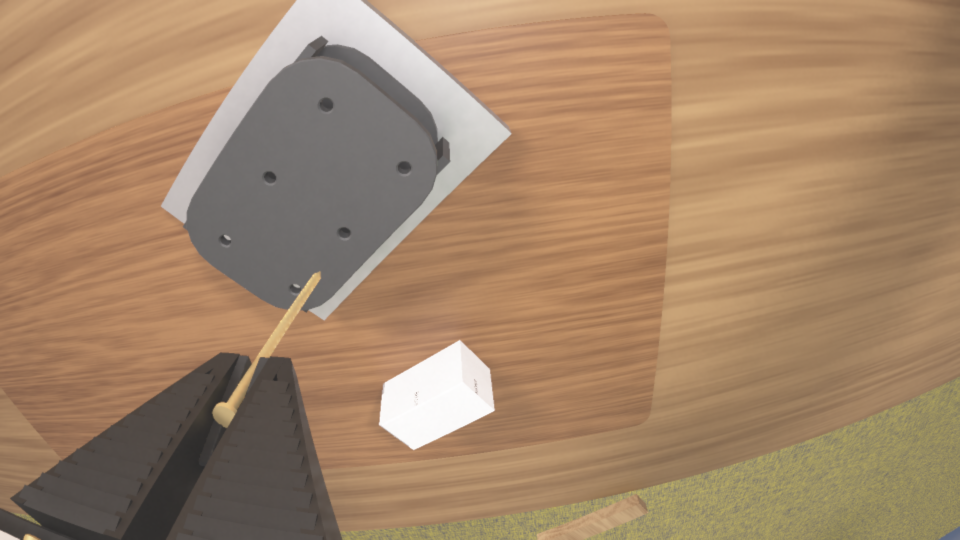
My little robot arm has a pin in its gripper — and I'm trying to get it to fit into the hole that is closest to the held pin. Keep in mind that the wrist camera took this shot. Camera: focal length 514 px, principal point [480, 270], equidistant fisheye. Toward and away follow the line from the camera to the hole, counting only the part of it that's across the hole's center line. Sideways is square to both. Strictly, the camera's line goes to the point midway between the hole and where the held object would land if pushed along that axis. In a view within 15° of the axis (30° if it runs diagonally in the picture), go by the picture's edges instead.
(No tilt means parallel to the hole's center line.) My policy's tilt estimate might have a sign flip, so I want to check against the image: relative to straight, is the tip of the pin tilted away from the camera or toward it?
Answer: The tip is tilted away from the camera.

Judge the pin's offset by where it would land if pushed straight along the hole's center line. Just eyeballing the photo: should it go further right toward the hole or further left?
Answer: It should go further right.

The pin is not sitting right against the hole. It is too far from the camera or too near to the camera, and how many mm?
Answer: Too near to the camera, by 1 mm.

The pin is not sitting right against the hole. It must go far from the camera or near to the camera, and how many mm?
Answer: Far from the camera, by 1 mm.

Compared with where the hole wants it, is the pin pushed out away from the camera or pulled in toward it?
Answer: Pulled in

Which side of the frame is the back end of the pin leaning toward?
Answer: Left

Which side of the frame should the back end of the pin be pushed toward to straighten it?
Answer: Right

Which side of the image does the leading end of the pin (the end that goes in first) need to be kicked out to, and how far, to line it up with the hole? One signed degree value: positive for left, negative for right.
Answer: 8°
